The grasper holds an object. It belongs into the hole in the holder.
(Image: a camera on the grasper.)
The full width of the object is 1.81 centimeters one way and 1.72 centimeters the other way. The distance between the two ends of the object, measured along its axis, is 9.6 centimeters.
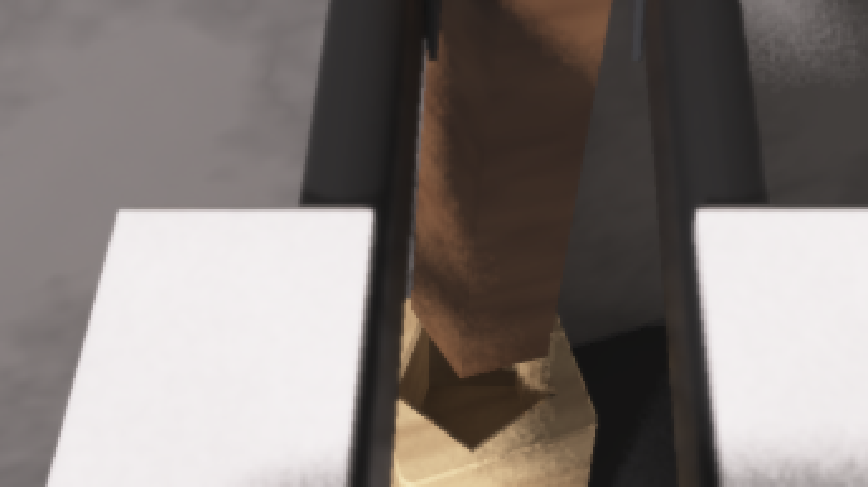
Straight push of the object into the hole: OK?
Not yet. Swing the object's rear end 3° to the left, pivoting on its tip. Roll it 19° anticlockwise, as seen from its rear end. Move the object 1.3 mm to the left and 3.4 mm nearer to the camera. Then guide it straight in.

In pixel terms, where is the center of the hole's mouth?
(473, 367)

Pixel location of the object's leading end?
(486, 312)

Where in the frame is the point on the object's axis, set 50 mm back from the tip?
(519, 48)

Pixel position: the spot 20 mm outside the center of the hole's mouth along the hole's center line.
(476, 278)

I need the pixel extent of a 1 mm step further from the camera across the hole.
7.4

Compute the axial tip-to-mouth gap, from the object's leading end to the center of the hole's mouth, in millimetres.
7.3 mm

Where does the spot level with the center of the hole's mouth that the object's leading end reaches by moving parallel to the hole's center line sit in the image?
(485, 343)

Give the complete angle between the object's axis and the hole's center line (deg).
3°
